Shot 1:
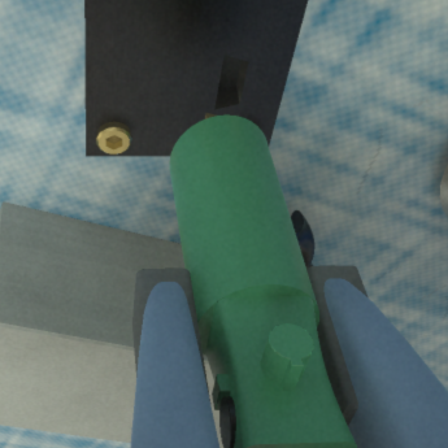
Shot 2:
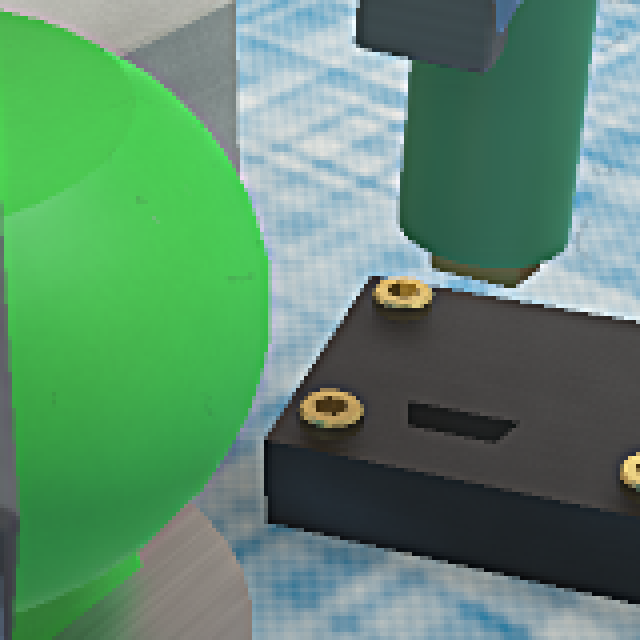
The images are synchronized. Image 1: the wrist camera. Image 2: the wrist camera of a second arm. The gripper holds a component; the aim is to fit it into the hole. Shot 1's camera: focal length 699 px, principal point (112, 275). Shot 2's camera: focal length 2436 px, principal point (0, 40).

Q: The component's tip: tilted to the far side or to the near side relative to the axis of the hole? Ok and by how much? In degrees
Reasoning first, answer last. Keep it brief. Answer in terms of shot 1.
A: If it were straight, the component would be seen about 43° from end-on
It's seen about 39° from end-on
Its back end leans 43 - 39 = 4° to the near side, so its tip points to the far side
=> Far side, 4 deg
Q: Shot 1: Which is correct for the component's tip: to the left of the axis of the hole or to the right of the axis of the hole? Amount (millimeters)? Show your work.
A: Tip at (213, 140), hole at (231, 83)
Gap along the axis ≈ 15.8 mm
Pushed straight in, it lands at (204, 80)
Its miss has a component of 26.7 px left
Scale that way ≈ 5.64 px/mm
Offset = 26.7 / 5.64 = 4.7 mm
=> Left, 4.7 mm
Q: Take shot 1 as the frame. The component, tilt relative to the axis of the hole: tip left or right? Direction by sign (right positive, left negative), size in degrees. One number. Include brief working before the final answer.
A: Tip at (213, 140)
50 mm back along its center line: (273, 399)
If it were straight, that would be at (258, 414)
The difference has a component of 17.0 px right
At about 8.37 px/mm, that's 17.0 / 8.37 = 2.0 mm
Its back end leans asin(2.0 / 50) = 2° that way, so its tip points left
=> -2
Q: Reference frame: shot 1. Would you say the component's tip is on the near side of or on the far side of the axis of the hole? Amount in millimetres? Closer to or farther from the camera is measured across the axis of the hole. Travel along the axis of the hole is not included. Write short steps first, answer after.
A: Shot 1: tip at (213, 140), hole at (231, 83)
Shot 2: tip at (478, 269), hole at (457, 423)
Let g be the gap along the axis, d the offset away from shot 1's camera, and s the offset to the right in shot 1
s ≈ -4.7 mm
In shot 1 it looks 8.3 mm out along the axis: 0.62 g + 0.78 d + 0.02 s = 8.3
In shot 2 it looks 15.8 mm out along the axis: 0.84 g - 0.01 d - 0.55 s = 15.8
Solving: g = 15.7 mm, d = -1.7 mm
=> Near side, 1.7 mm
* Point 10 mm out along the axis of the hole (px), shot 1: (239, 119)
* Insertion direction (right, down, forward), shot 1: [-0.02, -0.79, 0.61]
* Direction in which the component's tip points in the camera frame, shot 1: [-0.05, -0.75, 0.66]
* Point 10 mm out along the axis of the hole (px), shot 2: (459, 341)
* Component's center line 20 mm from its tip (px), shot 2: (495, 100)
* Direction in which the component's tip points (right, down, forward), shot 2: [0.00, 0.89, 0.46]
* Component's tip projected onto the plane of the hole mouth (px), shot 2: (475, 399)
